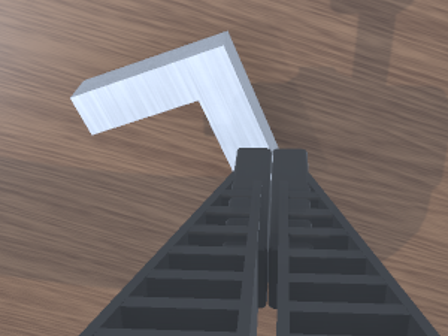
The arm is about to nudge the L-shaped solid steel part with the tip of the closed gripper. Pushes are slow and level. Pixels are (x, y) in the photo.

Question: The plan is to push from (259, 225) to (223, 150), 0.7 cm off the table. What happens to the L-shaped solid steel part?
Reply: It slides along with almost no turn.
